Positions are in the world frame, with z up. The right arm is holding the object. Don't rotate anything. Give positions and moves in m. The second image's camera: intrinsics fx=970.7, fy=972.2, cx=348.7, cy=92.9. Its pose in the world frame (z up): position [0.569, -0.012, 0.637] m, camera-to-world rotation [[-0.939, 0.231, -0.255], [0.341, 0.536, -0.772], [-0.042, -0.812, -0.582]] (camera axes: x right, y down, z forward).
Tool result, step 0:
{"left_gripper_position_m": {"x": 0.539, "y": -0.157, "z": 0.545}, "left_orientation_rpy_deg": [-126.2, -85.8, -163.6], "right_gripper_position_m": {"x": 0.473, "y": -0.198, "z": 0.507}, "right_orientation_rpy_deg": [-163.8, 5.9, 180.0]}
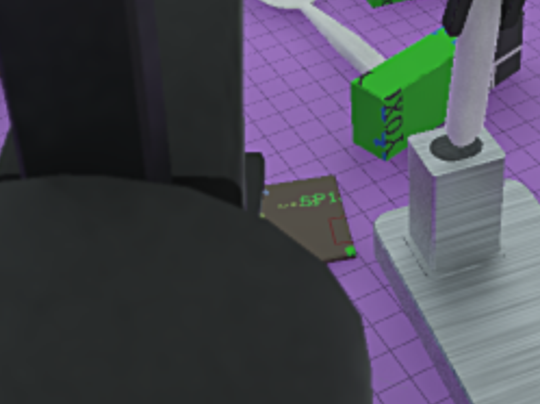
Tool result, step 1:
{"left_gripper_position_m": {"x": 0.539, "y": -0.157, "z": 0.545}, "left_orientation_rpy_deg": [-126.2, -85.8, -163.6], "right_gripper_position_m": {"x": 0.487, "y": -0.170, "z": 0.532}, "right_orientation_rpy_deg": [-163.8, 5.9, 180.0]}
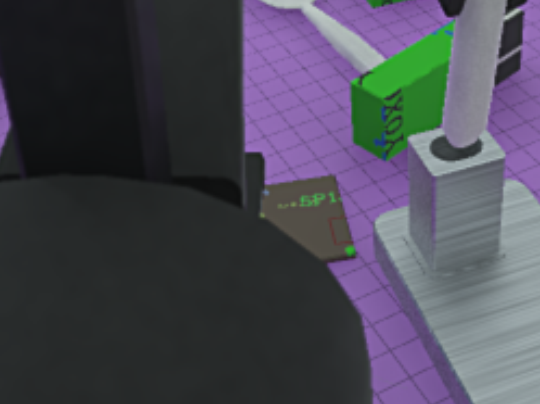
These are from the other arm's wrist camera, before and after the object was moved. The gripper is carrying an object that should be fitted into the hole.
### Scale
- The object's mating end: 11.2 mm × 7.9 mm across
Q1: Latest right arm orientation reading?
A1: [-163.8, 5.9, 180.0]
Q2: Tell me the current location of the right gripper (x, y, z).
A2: {"x": 0.487, "y": -0.170, "z": 0.532}
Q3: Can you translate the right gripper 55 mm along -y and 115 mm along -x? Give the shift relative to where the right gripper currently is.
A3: {"x": -0.115, "y": -0.055, "z": 0.000}
